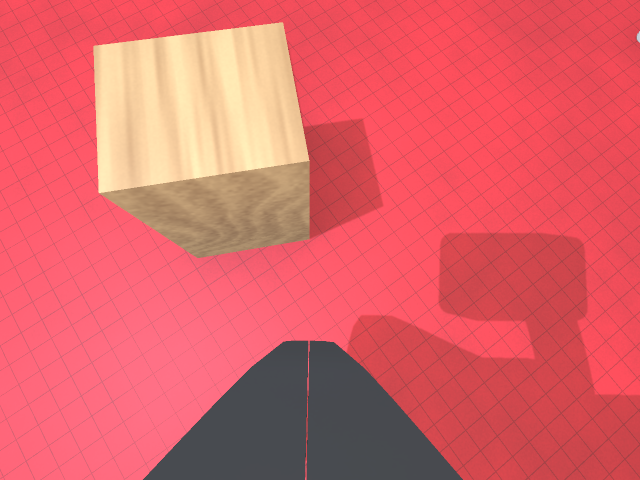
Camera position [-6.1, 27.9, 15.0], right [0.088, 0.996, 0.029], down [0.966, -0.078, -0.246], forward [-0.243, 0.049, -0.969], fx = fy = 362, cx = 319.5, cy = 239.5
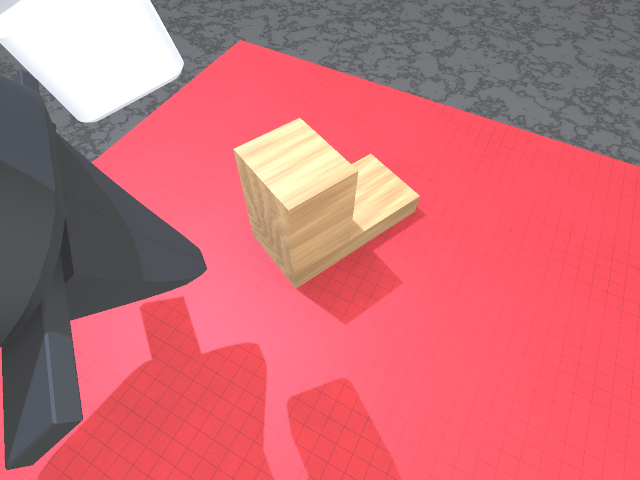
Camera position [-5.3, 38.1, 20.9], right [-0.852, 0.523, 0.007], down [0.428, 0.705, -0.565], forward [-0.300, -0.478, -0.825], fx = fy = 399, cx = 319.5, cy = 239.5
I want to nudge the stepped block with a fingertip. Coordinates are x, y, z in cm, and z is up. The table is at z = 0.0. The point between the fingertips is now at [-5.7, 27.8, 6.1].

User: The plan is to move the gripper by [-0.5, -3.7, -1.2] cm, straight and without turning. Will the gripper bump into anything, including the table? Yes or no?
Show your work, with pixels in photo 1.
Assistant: Path of the gripper's tip: [308, 346] to [171, 336]
Height above the table: 6.1 cm to 4.8 cm
Nothing is in the way.
Answer: No
